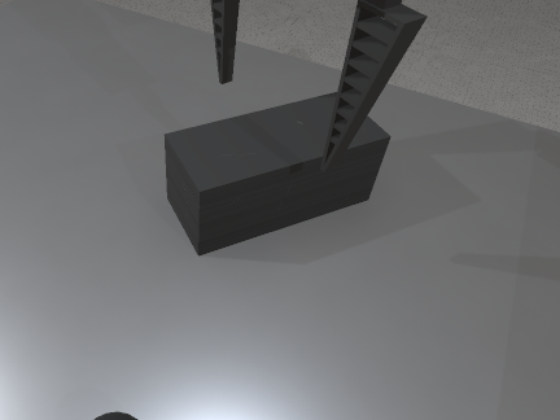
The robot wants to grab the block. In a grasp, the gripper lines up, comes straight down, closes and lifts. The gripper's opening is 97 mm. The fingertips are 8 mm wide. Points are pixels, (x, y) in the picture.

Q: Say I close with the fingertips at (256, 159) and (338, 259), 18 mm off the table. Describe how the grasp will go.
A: A finger hits the block on the way in.
